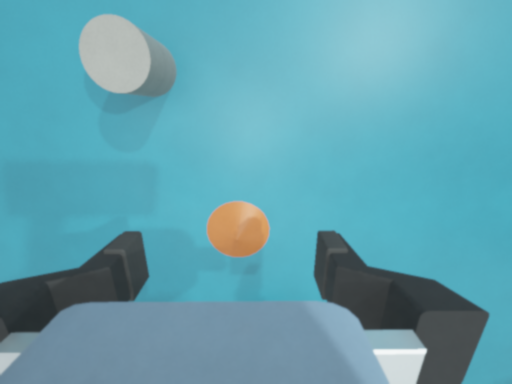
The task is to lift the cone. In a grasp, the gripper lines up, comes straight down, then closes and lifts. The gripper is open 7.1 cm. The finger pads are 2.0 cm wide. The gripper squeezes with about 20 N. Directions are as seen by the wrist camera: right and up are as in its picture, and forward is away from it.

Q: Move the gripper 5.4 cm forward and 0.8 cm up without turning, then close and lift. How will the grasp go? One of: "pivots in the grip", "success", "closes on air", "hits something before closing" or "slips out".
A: slips out

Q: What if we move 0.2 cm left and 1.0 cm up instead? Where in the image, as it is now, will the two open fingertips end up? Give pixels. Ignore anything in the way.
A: (141, 231) and (310, 230)

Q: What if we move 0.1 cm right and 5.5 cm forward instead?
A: (186, 232) and (295, 232)

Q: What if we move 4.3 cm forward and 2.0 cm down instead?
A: (179, 270) and (297, 269)

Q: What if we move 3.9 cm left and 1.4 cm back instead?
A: (20, 265) and (218, 264)

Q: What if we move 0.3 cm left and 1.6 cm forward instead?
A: (156, 246) and (301, 245)

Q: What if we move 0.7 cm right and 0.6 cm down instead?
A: (163, 268) and (331, 267)

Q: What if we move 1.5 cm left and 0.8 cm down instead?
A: (109, 273) and (278, 272)
